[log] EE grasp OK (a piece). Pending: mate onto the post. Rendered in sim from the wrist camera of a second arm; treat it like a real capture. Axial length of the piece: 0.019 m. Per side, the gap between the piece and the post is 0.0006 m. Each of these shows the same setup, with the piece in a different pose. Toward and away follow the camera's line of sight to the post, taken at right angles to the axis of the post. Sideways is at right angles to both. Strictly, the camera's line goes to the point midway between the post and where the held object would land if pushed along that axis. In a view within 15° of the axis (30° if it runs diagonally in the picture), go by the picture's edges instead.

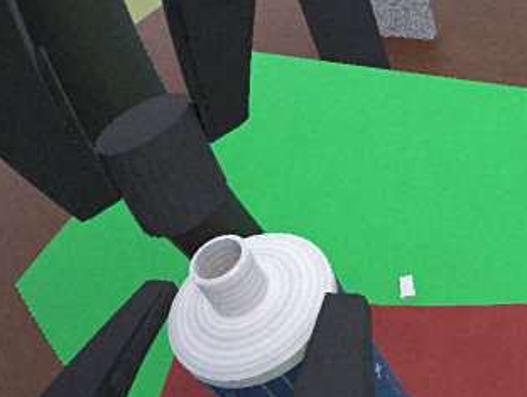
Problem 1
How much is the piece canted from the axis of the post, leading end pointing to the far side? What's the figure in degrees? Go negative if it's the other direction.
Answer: 0

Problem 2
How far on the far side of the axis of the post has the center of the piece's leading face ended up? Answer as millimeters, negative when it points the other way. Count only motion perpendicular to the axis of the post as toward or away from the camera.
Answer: 0.0

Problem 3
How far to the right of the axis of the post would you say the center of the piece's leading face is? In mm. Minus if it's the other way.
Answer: 0.0

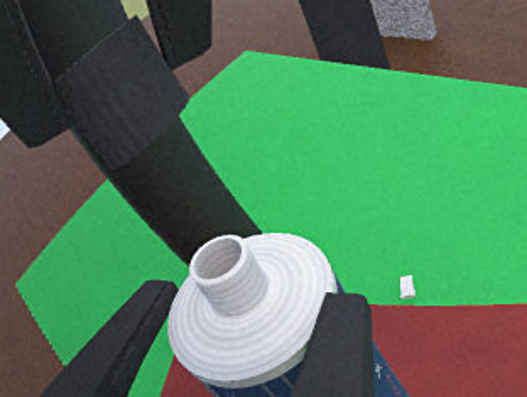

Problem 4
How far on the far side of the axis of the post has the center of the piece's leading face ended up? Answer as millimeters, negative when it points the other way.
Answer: 1.5

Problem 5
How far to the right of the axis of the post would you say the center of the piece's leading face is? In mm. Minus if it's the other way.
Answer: 0.6

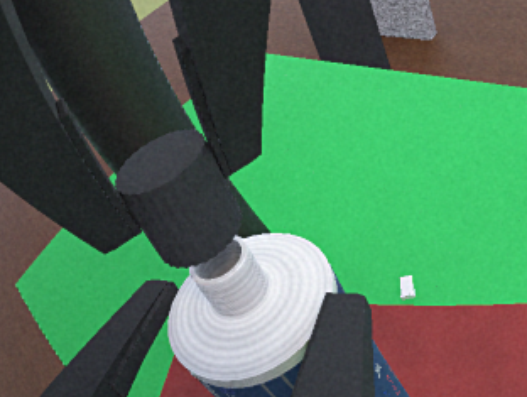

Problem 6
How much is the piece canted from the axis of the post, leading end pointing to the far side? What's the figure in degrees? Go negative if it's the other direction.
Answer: 0

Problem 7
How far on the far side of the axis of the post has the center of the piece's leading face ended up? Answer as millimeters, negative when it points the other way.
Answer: 1.6

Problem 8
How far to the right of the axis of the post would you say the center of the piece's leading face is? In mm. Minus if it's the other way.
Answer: -0.1

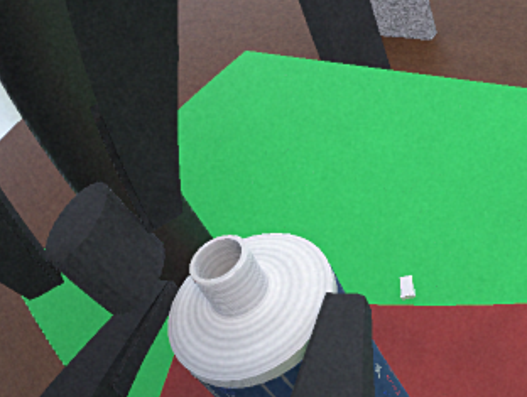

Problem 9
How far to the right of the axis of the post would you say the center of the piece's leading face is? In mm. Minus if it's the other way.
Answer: -19.1

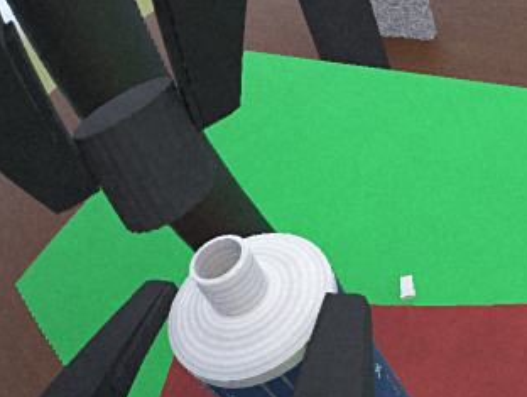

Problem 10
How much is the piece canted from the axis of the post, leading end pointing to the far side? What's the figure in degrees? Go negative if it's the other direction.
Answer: -5

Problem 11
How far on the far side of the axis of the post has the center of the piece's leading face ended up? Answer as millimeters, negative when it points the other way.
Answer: -7.0

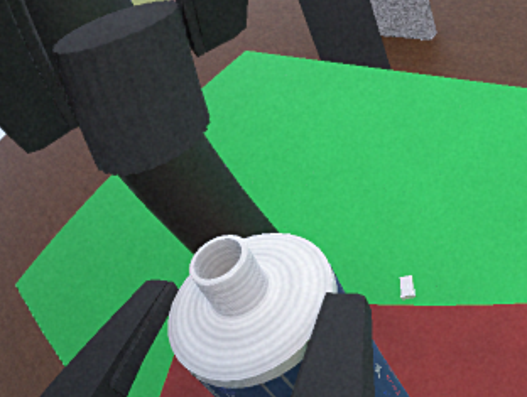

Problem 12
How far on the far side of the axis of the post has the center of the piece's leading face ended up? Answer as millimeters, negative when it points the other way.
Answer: -14.8

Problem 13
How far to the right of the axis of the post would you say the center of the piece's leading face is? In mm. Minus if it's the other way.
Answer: 0.5

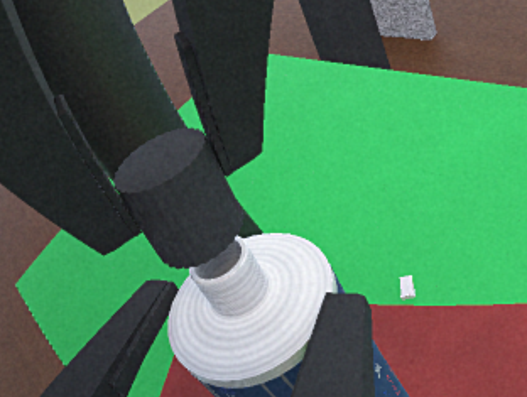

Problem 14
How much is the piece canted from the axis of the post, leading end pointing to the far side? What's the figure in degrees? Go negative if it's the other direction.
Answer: 0

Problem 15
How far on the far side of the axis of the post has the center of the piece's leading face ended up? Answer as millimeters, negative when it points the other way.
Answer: -0.3

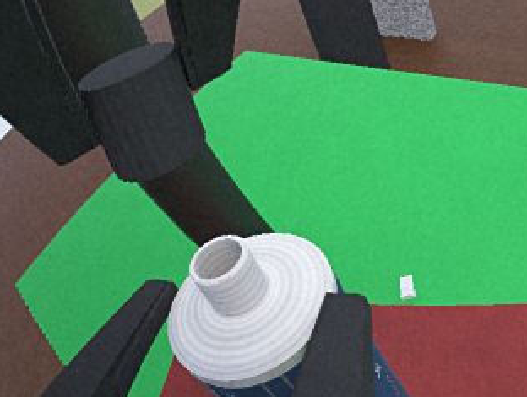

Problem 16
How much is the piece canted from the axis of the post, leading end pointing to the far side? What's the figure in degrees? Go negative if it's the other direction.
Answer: 0

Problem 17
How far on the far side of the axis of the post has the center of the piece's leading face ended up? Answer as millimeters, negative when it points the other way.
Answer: 4.1
